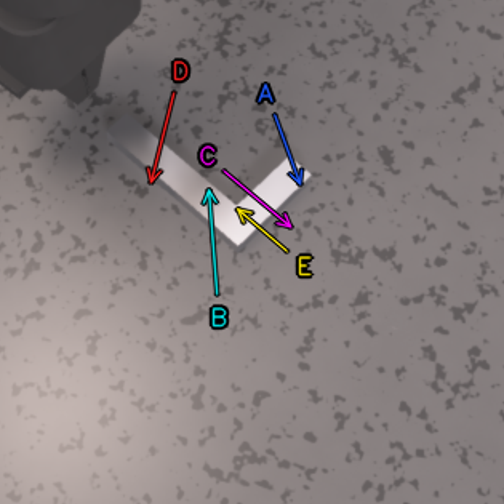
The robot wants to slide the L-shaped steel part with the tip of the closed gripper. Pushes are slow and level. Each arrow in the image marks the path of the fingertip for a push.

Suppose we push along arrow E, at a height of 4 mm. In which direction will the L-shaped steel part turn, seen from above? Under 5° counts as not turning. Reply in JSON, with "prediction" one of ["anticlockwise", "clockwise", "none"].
{"prediction": "none"}
